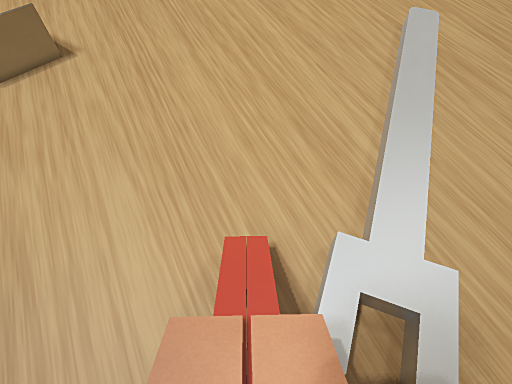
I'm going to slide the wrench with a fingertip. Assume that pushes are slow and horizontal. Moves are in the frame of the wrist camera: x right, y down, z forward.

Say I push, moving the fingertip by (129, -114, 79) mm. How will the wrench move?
It slides, and turns clockwise by about 5° (seen from above).

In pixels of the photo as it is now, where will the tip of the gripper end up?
(428, 69)
